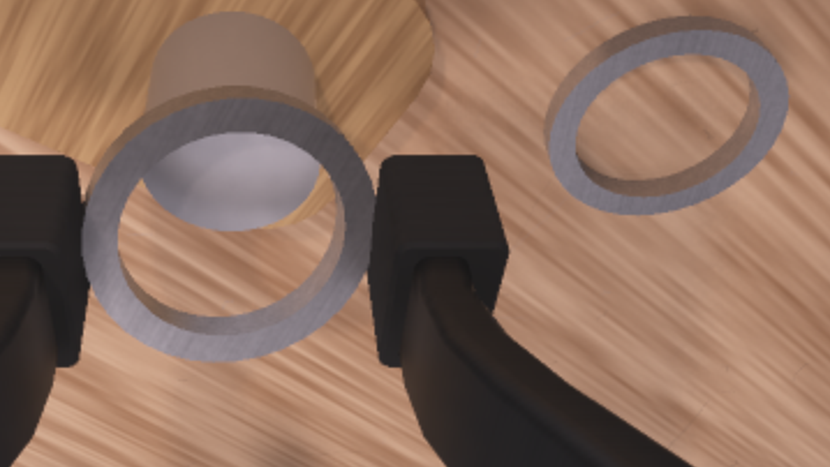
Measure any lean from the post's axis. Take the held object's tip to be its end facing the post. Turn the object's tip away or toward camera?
toward

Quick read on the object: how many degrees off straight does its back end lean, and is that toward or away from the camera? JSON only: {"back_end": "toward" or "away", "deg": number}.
{"back_end": "toward", "deg": 14}

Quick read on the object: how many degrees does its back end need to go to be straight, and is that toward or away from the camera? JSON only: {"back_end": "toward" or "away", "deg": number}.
{"back_end": "away", "deg": 14}

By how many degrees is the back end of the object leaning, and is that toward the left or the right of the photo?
10°, toward the right.

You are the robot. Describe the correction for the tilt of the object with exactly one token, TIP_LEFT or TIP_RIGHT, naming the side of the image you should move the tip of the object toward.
TIP_RIGHT

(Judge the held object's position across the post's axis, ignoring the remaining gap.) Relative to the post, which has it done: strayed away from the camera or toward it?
away

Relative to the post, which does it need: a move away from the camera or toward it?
toward

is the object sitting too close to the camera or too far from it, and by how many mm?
too far from the camera, 2.1 mm
